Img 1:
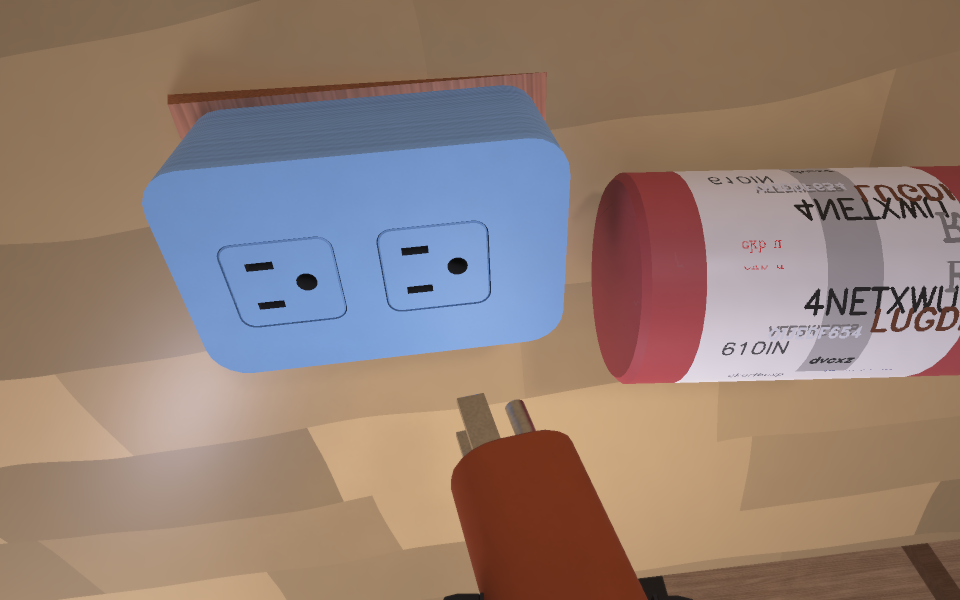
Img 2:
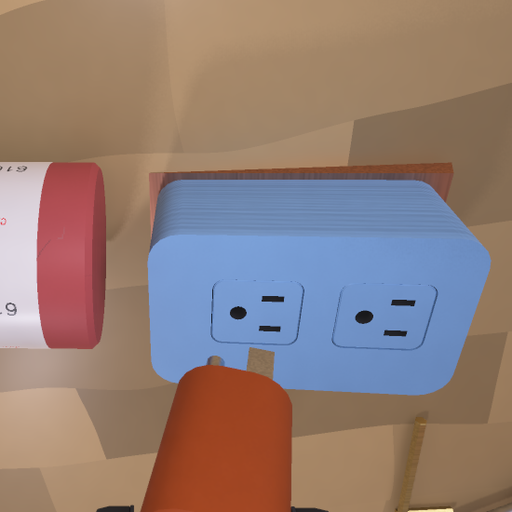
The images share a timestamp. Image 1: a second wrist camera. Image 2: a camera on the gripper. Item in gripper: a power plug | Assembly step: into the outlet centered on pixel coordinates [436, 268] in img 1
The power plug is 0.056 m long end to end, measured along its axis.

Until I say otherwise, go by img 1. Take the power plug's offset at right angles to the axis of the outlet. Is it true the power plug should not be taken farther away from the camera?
Yes

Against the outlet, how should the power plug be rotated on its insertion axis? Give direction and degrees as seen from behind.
Anticlockwise 3.9°

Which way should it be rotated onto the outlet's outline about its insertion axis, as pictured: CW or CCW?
CCW

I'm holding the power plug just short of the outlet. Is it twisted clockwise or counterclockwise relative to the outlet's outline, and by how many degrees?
Clockwise, 3.9 degrees.

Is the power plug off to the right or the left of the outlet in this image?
The right

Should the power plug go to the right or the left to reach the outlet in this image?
The left

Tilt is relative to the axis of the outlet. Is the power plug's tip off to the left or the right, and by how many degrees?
The left, 8.9°

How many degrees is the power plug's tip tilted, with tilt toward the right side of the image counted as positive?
-8.9°

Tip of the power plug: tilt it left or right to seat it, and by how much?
Right by 8.9°

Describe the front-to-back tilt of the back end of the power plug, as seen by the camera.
Leaning away from the camera
